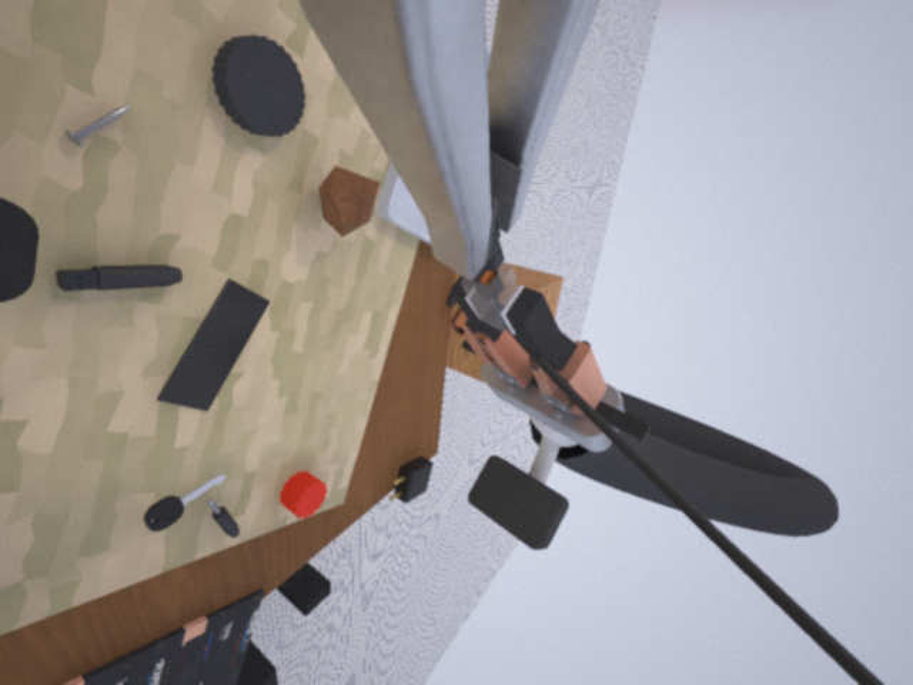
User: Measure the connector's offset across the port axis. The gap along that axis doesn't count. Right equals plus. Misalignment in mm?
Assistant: 3.5 mm

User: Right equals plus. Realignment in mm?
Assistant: -3.5 mm

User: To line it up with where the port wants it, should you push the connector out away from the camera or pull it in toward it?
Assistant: Push out
